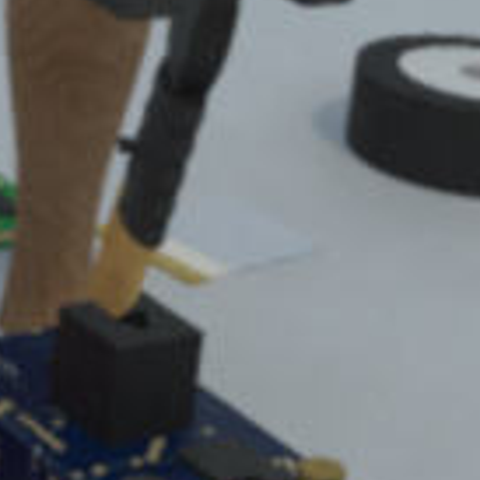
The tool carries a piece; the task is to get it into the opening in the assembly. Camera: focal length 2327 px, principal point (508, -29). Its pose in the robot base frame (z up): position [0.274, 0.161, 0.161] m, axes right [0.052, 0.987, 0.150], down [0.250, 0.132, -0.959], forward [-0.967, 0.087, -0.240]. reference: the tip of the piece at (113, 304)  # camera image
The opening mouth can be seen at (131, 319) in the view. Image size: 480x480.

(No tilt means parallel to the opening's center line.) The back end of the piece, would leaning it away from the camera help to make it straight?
Yes
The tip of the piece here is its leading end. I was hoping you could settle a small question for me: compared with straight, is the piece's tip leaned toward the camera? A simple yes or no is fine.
No
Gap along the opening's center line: 7.0 mm
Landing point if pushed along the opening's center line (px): (107, 354)
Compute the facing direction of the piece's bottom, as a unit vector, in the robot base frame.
[-0.08, -0.17, -0.98]
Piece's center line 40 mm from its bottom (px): (200, 29)
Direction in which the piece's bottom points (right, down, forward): [-0.32, 0.90, 0.30]
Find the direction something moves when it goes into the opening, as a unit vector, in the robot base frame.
[0.00, 0.00, -1.00]
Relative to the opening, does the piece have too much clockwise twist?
Yes.
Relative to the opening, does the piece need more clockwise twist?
No.
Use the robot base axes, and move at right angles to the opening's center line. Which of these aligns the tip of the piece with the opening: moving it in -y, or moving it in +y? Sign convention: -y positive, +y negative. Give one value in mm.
-1.9
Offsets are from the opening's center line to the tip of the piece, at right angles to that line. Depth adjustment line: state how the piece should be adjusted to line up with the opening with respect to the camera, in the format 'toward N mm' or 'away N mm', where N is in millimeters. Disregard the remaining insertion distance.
away 12.2 mm
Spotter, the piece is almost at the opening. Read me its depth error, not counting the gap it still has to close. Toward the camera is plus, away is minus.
+12.2 mm
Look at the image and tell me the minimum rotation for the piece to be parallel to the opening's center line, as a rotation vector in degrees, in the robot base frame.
[10, -5, 0]
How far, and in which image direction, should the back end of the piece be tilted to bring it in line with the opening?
9.6° to the left
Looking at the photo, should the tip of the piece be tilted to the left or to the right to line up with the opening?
To the right.
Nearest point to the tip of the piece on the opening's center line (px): (137, 270)
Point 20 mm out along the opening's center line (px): (148, 180)
